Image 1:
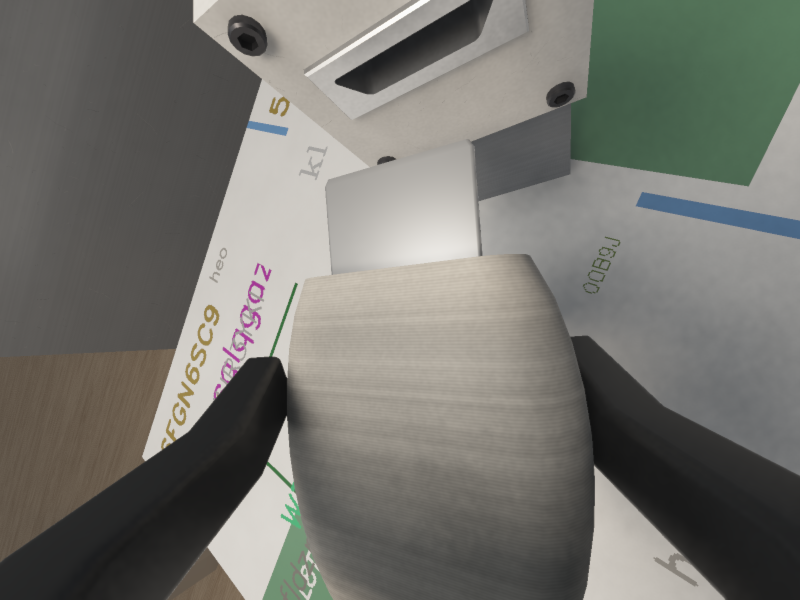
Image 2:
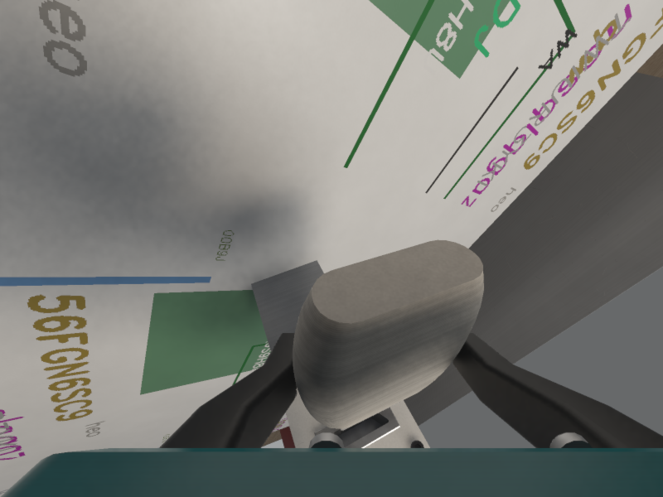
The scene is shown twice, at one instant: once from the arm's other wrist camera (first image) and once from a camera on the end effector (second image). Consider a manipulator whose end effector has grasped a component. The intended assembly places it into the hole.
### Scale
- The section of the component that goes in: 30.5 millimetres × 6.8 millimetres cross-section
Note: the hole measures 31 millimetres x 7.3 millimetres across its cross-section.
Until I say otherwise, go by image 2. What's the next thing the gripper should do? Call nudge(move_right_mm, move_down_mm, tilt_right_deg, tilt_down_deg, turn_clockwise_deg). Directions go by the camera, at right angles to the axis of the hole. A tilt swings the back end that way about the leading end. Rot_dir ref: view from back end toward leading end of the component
nudge(-4.8, 5.5, -2, 8, -1)
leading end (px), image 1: (397, 167)
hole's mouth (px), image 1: (412, 55)
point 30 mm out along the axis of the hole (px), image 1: (430, 211)
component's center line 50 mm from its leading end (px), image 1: (417, 427)
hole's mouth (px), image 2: (357, 429)
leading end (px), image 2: (369, 407)
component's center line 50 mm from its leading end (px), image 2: (384, 347)
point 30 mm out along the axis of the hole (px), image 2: (360, 417)
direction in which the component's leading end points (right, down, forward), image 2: [0.00, 0.77, 0.64]
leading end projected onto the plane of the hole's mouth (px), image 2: (366, 415)
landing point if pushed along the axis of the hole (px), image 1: (389, 83)
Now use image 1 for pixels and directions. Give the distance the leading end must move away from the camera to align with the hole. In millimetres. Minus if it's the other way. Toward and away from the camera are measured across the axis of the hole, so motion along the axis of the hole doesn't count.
-5.4
